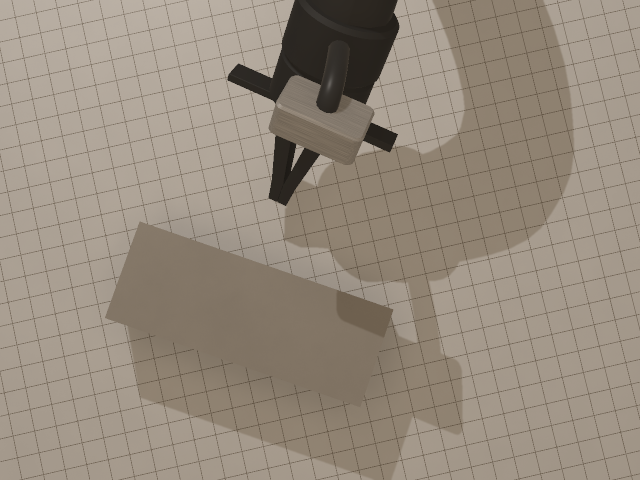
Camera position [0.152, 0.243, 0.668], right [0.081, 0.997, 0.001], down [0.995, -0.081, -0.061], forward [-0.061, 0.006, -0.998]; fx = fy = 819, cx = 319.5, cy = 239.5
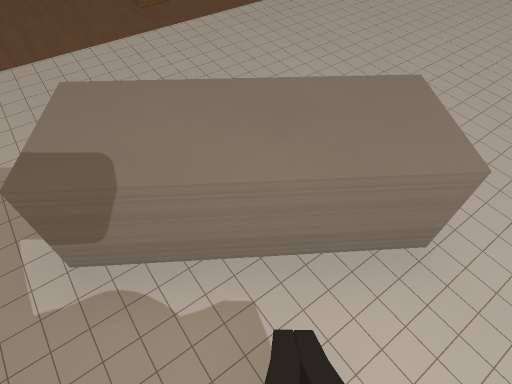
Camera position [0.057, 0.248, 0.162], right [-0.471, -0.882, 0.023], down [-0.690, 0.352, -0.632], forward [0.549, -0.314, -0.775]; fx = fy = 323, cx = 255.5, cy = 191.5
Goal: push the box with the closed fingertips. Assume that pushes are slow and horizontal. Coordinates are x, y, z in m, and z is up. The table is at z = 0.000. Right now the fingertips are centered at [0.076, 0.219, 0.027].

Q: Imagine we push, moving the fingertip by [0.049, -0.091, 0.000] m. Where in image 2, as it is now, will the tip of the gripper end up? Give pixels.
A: [384, 185]

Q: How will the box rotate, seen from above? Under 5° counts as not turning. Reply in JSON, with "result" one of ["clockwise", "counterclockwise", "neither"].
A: {"result": "counterclockwise"}

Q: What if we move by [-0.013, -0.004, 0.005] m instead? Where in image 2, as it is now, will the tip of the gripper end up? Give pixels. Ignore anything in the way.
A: [324, 380]

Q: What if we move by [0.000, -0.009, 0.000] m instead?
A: [311, 342]

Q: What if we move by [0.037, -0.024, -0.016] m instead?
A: [289, 268]
